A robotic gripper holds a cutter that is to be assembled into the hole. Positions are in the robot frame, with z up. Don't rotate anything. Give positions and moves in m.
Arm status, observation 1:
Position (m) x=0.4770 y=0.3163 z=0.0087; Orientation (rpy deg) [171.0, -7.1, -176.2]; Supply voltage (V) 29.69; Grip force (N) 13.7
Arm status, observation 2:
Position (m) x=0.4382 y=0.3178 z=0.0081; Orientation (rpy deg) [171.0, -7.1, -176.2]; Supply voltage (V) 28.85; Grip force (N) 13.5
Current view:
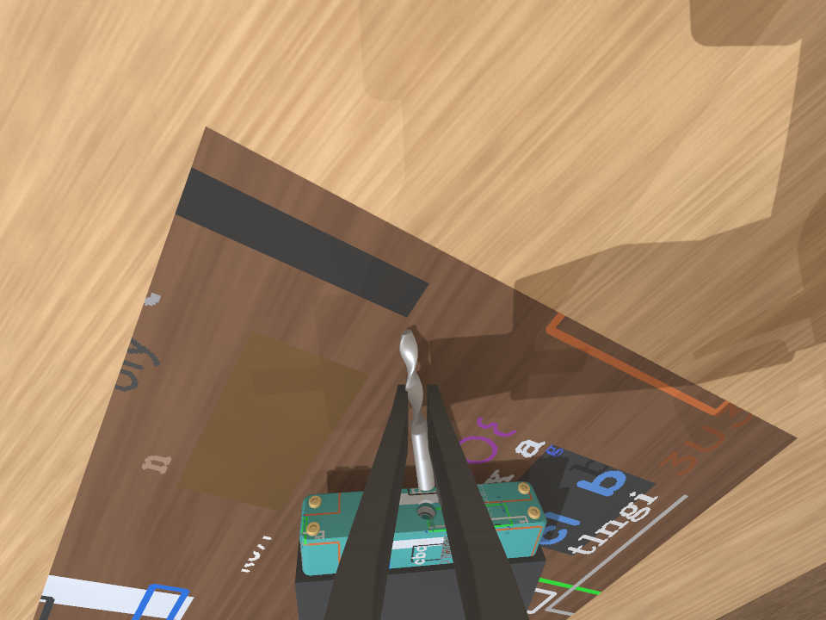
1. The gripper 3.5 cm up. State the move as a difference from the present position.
x=0.0000 y=0.0000 z=0.0350

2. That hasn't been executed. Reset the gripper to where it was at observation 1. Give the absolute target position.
x=0.4770 y=0.3163 z=0.0087
